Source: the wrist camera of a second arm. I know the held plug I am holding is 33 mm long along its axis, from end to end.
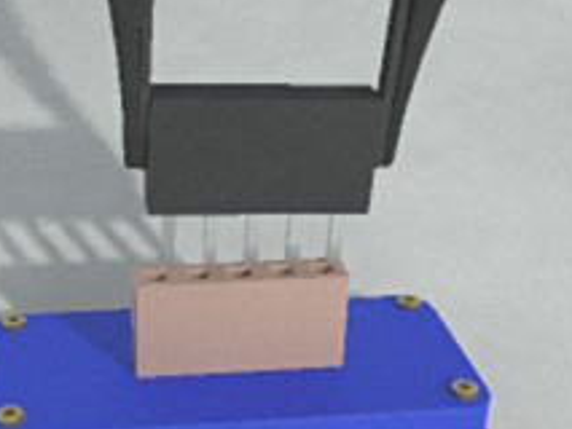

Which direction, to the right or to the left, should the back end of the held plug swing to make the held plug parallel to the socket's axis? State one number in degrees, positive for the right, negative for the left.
-3
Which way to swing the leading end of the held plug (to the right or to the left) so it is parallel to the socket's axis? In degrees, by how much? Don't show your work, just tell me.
3° right
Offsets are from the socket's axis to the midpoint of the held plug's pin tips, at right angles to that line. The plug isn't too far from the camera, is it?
Yes, it is.
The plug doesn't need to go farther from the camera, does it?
No, it doesn't.
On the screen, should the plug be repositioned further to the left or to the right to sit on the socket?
It should be repositioned further to the left.
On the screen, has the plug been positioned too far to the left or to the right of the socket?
It has been positioned too far to the right.
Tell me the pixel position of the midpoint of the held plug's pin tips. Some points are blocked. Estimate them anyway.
(250, 260)
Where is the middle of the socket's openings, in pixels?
(239, 271)
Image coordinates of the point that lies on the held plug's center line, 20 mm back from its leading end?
(258, 162)
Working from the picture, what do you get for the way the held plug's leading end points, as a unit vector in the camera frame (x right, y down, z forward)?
[-0.04, 0.87, 0.50]
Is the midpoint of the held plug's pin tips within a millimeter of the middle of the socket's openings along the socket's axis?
yes
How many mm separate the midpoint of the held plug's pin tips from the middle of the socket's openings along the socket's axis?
1 mm
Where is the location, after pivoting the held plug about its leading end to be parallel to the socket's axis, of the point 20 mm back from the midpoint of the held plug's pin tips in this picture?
(253, 161)
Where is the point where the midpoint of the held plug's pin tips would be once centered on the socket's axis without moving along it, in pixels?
(239, 267)
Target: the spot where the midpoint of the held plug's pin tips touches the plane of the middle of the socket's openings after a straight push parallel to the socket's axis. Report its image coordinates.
(250, 264)
